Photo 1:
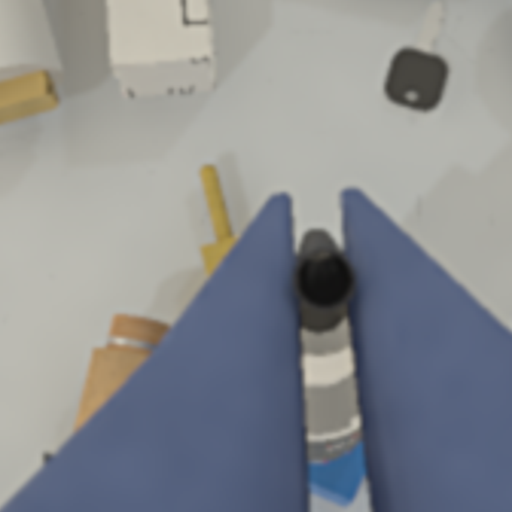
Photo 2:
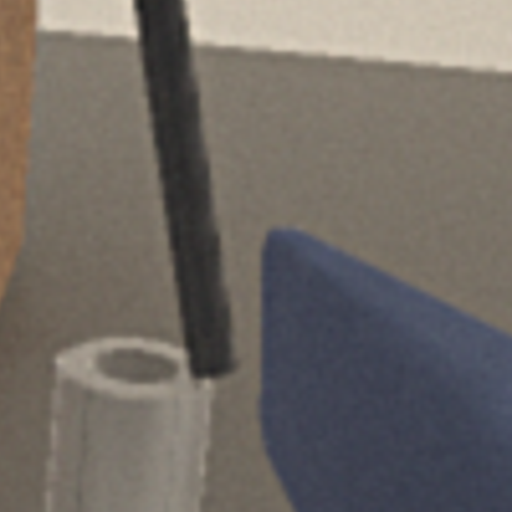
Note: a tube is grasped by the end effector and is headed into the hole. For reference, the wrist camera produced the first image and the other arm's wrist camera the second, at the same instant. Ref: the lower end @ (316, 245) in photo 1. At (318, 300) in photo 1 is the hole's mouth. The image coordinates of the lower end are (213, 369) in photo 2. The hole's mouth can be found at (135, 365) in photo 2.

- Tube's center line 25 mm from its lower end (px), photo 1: (318, 251)
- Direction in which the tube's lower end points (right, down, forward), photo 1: [-0.10, -0.01, 1.00]
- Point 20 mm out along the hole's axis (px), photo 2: (153, 168)
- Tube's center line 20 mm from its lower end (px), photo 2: (183, 168)
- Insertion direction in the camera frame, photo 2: [-0.06, 0.93, 0.35]
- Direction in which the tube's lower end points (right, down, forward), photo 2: [0.17, 0.95, 0.28]
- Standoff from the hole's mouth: 0.9 mm
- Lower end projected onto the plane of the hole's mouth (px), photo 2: (212, 379)
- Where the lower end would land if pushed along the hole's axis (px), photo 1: (316, 246)

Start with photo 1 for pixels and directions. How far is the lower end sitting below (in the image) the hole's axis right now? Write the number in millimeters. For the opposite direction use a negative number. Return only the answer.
-7.6

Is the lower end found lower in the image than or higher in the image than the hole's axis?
Higher

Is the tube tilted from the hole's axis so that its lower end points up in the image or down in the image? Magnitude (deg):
14° up

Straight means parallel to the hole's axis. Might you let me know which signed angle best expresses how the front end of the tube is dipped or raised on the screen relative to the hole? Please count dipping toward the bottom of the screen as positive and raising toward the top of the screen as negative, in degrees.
-14°

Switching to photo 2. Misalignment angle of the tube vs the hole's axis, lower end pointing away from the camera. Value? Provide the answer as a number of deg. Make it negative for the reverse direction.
-3

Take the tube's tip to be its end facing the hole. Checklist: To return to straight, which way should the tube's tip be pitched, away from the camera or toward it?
The tip should be pitched 3° away from the camera.

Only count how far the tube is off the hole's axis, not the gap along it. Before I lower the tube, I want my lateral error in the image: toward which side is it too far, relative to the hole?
The right.
